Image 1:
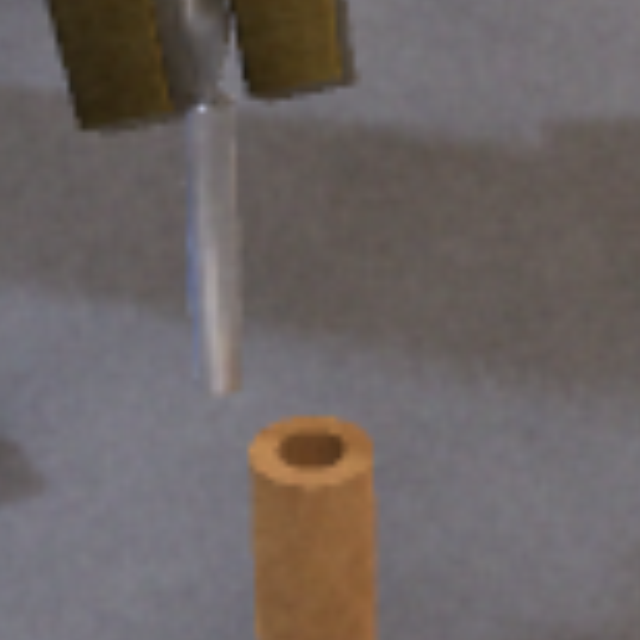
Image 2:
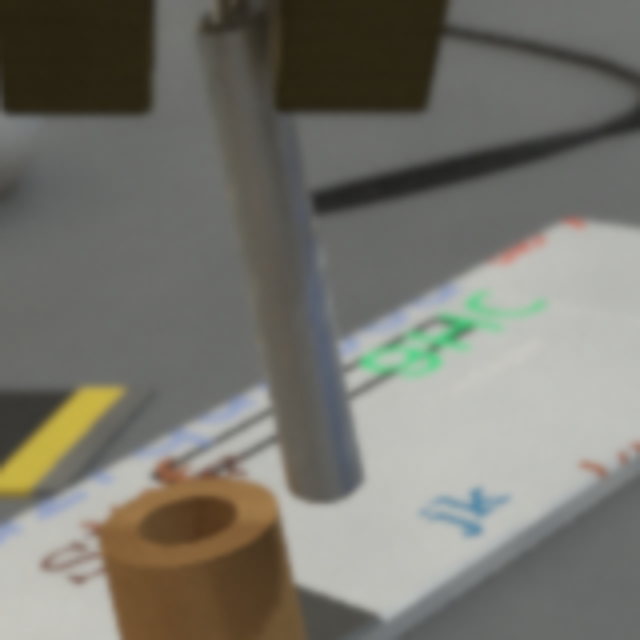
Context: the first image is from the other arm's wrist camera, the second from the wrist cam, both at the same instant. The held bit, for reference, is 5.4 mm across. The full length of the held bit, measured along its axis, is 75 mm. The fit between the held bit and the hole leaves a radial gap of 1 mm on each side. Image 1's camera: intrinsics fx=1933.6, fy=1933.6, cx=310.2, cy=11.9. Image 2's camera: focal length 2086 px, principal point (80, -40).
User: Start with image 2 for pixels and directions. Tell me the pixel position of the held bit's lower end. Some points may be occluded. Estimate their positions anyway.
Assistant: (327, 488)
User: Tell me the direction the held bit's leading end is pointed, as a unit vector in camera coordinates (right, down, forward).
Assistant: [0.20, 0.96, 0.20]
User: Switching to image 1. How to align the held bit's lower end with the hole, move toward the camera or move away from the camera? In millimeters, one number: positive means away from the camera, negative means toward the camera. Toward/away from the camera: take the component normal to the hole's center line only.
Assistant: -7.4
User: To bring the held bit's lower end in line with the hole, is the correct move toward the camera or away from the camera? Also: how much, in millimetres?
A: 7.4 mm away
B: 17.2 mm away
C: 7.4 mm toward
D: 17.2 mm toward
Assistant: C
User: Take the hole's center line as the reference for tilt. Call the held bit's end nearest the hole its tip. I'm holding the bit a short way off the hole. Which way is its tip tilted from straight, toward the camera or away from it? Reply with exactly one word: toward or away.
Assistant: toward
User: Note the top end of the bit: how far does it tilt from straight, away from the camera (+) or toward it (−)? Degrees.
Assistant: 2°
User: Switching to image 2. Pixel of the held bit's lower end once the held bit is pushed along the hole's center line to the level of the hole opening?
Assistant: (337, 536)
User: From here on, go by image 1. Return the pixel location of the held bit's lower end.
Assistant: (219, 386)
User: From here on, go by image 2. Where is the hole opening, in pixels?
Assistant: (187, 520)
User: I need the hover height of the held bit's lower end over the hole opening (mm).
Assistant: 3.6 mm
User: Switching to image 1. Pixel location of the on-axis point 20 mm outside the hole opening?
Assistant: (307, 282)
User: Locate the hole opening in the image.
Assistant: (311, 450)
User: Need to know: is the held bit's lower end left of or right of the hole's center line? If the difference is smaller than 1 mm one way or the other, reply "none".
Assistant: Left
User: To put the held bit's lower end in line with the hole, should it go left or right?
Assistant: Right
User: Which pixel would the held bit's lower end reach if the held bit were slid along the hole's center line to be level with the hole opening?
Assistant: (220, 415)
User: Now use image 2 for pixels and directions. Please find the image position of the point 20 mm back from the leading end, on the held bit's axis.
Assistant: (272, 213)
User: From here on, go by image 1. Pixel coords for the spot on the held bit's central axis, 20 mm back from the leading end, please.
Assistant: (212, 219)
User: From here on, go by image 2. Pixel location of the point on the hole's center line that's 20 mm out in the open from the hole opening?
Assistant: (131, 257)
